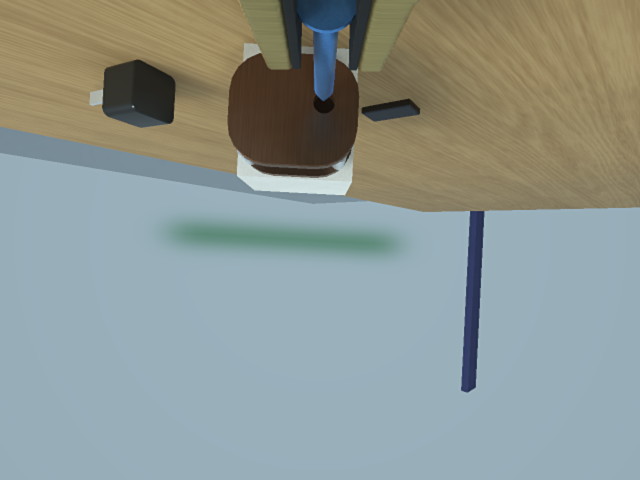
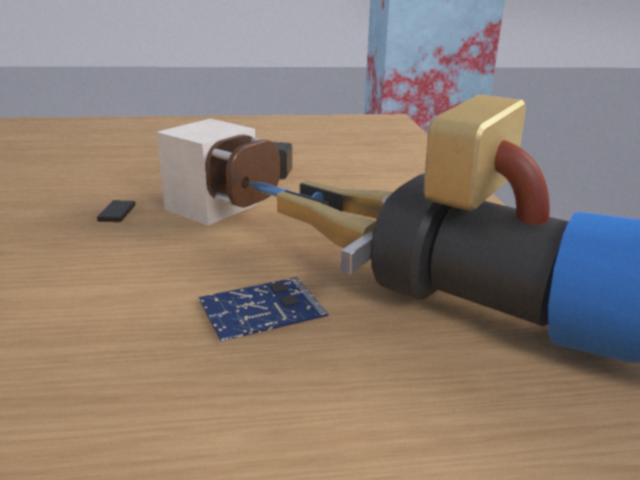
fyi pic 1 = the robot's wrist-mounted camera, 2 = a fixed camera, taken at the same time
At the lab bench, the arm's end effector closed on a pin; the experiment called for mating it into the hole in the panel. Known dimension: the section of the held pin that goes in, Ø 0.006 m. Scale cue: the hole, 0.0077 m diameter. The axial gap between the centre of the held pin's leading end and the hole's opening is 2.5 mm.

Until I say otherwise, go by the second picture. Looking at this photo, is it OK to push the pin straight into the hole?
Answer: Yes. It's lined up and straight, so slide it straight in.
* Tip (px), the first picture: [323, 99]
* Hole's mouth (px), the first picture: [324, 102]
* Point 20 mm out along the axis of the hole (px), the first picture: [325, 77]
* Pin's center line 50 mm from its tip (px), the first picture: [326, 7]
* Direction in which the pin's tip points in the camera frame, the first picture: [0.00, 0.01, 1.00]
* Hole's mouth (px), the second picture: [245, 182]
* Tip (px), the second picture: [248, 183]
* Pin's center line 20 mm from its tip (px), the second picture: [273, 190]
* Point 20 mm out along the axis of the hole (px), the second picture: [269, 189]
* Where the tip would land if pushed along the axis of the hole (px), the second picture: [245, 182]
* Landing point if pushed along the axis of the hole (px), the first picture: [323, 102]
